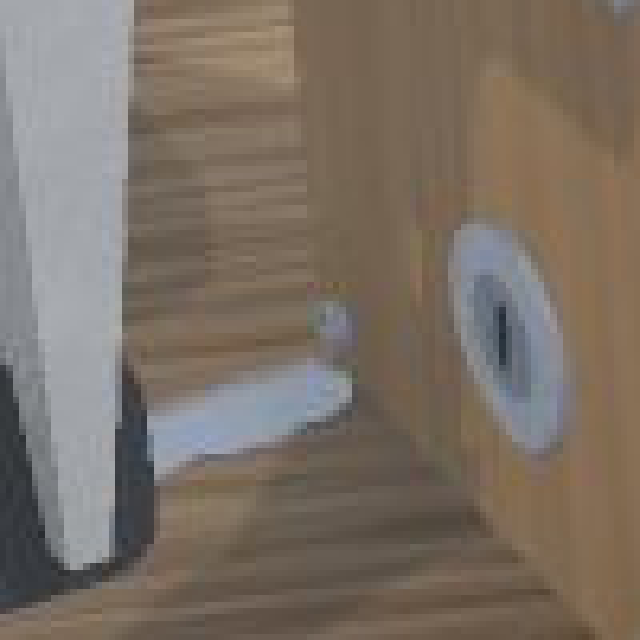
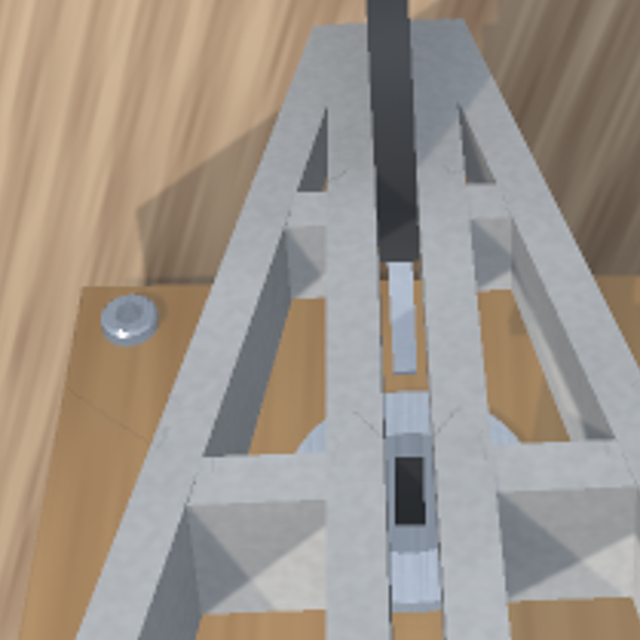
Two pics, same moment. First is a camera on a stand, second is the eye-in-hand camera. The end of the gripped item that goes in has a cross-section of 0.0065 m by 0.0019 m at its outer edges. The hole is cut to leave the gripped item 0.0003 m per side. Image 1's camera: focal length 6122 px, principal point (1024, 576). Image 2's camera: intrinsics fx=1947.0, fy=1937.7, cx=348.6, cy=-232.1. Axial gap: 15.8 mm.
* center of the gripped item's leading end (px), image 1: (347, 383)
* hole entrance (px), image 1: (502, 336)
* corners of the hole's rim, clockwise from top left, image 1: (494, 297), (506, 310), (511, 375), (498, 363)
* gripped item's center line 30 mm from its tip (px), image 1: (44, 478)
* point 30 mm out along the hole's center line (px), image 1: (206, 430)
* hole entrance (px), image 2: (409, 491)
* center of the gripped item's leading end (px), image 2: (405, 365)
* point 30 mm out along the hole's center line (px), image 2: (397, 238)
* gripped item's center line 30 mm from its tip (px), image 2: (391, 85)
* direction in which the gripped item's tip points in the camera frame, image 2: [0.05, 0.86, 0.51]
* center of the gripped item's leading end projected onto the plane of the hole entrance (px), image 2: (411, 493)
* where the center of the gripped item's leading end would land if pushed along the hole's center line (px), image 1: (502, 334)
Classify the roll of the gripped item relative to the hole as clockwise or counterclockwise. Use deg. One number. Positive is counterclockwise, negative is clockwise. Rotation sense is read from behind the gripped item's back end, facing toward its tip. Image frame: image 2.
+2
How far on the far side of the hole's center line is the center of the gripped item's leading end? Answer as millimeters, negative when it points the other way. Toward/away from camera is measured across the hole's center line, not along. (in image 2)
-0.2
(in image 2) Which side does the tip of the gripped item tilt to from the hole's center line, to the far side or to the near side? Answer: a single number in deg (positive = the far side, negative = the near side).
0
